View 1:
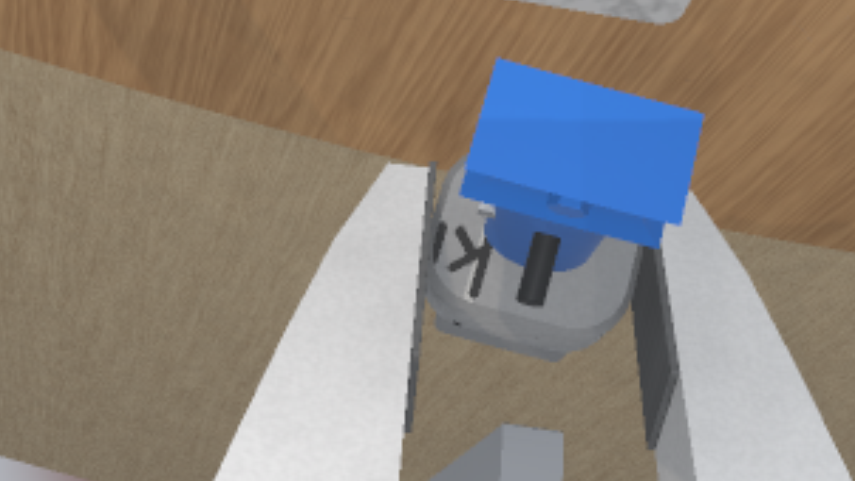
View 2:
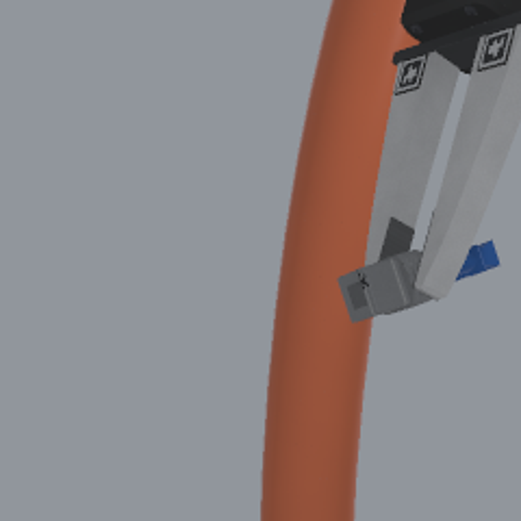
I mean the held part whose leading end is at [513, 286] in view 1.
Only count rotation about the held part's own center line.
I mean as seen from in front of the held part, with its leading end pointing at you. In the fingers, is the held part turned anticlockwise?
yes
